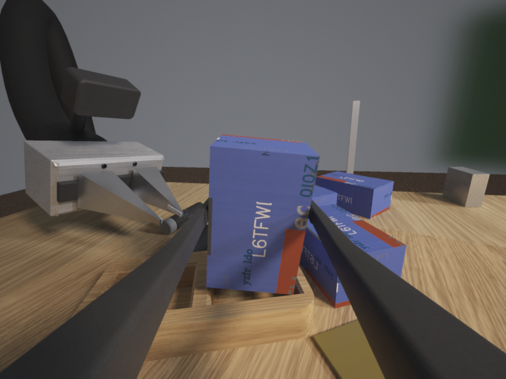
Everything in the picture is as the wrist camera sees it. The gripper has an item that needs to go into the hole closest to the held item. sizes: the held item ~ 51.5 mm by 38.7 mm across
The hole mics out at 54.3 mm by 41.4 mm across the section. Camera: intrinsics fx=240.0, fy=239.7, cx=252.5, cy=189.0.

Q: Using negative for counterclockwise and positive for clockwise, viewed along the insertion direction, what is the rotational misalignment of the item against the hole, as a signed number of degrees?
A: +8.9°
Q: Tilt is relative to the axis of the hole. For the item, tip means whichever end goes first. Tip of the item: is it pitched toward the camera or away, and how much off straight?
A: Away, 4.2°
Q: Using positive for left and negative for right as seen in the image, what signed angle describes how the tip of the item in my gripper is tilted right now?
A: 6.8°
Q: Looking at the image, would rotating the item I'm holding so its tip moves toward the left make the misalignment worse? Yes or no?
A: Yes
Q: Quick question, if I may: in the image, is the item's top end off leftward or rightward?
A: It is off 6.8° rightward.
